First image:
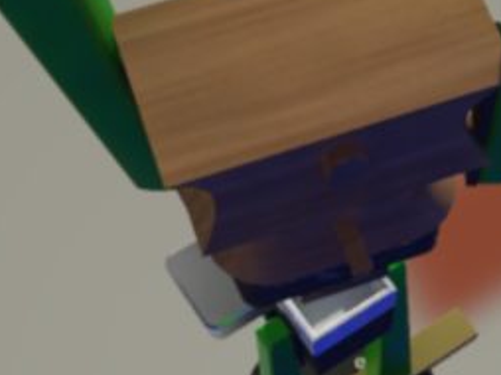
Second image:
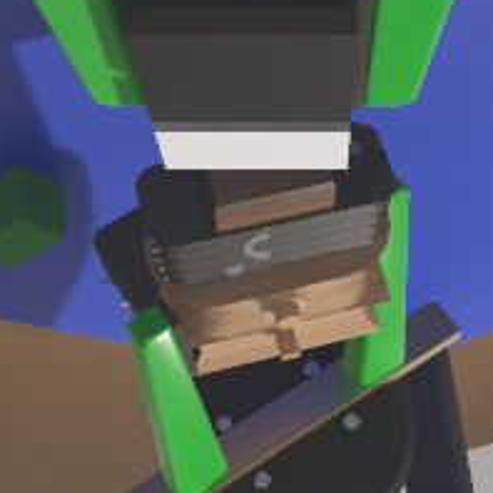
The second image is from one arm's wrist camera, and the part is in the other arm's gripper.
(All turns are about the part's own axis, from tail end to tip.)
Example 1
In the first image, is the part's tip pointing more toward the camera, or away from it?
Away
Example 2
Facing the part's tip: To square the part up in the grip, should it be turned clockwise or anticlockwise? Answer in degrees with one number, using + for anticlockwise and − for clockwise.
+19
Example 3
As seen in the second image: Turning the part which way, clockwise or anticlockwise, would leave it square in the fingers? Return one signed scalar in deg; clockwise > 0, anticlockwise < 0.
-19
